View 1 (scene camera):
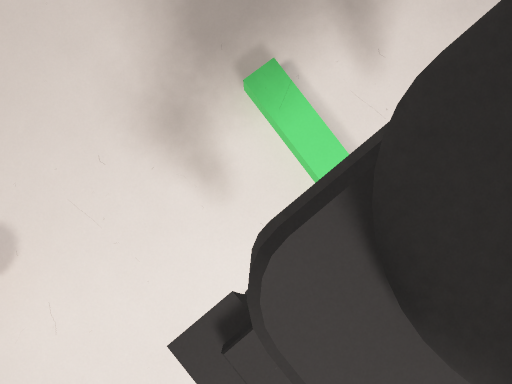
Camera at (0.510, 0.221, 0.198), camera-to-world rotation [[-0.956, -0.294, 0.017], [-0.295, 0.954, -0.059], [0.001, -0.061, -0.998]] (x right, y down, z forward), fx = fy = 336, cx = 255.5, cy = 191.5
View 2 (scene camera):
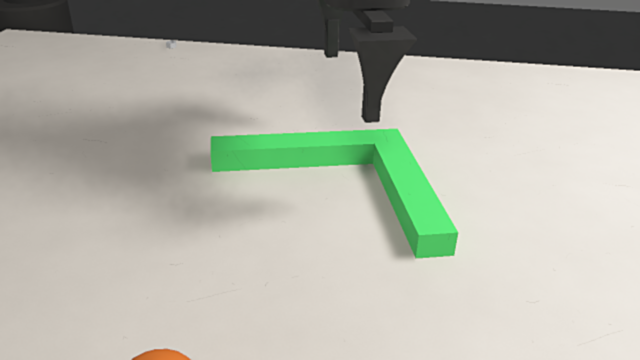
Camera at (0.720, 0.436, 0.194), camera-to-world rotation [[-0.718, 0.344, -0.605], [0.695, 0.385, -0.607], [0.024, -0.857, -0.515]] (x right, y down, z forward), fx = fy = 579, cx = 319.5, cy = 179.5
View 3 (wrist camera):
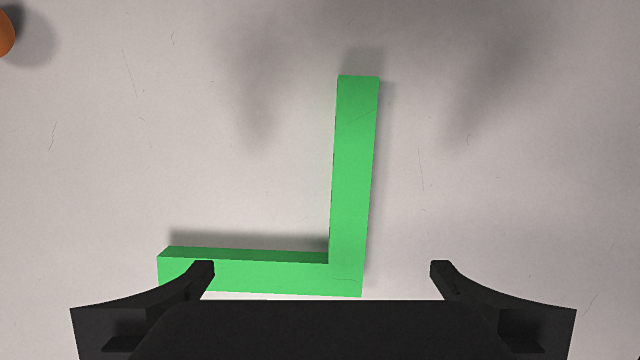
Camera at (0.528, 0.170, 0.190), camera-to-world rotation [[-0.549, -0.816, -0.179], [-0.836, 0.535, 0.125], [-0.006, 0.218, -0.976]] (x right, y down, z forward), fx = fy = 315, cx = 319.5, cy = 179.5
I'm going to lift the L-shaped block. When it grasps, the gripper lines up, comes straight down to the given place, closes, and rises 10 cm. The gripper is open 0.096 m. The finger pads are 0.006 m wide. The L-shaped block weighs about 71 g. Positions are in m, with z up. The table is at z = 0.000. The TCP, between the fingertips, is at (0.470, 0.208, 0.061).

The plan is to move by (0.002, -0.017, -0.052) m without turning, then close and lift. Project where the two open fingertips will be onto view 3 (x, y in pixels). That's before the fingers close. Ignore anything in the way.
(263, 208) and (423, 209)

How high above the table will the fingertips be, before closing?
0.009 m

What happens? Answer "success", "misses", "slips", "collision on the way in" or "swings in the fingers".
success

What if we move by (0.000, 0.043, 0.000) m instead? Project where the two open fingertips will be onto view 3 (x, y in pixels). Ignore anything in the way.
(140, 315) and (348, 315)

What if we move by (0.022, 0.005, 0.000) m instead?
(173, 235) and (393, 235)
